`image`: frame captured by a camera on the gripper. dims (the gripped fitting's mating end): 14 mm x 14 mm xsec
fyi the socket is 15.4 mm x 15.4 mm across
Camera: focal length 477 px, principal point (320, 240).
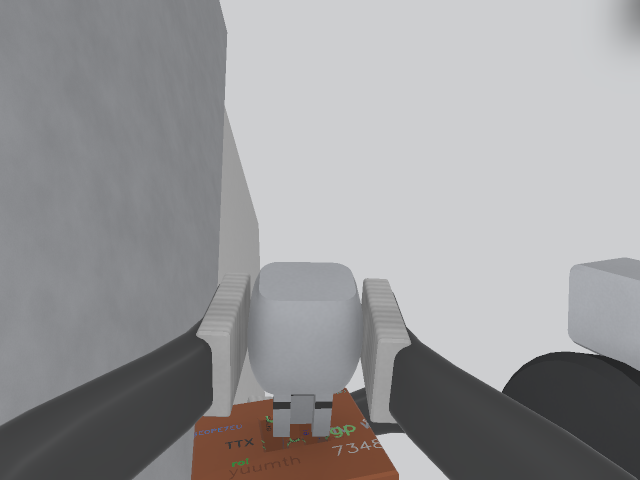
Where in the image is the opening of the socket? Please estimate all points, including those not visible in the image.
(292, 428)
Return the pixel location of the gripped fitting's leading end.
(300, 415)
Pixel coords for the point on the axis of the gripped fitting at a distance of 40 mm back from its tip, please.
(306, 288)
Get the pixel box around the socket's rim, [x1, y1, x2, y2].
[260, 410, 326, 448]
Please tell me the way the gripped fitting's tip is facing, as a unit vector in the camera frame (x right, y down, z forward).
[-0.06, 0.88, 0.48]
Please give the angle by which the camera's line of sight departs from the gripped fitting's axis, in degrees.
41°
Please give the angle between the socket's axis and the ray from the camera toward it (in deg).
60°
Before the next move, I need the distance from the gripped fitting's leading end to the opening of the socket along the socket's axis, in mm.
3.0 mm
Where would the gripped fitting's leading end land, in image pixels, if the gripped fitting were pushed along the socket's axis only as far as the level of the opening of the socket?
(300, 425)
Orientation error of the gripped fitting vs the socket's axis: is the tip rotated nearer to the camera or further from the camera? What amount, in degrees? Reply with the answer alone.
Further, 20°
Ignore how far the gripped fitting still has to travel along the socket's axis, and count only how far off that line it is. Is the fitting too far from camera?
Yes
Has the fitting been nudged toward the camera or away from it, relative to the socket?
Away from it
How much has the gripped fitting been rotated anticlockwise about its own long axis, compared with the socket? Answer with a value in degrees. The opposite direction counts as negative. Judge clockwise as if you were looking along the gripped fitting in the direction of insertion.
-9
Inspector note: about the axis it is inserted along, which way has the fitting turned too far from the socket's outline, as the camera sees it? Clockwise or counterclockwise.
clockwise
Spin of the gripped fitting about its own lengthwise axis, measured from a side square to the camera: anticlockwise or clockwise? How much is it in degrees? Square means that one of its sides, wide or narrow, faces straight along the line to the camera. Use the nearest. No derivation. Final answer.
Anticlockwise, 4°
